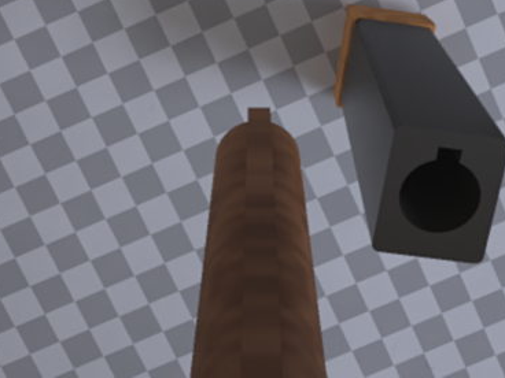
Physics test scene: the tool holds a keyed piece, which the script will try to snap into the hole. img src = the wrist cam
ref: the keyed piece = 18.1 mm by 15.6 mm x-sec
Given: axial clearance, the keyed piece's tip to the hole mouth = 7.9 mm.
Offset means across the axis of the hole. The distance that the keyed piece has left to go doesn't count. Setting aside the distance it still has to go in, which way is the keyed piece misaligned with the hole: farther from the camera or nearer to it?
Nearer

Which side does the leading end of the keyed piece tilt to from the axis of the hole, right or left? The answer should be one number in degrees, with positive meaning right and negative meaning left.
-1

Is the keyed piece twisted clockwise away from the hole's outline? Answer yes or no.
No

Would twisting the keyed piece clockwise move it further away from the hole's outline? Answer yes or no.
No

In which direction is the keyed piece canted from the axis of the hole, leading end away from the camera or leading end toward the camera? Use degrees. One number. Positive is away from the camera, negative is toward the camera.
-1
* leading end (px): (257, 159)
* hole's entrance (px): (439, 196)
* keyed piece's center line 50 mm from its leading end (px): (258, 372)
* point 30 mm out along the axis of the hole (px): (482, 298)
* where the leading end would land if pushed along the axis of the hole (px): (258, 139)
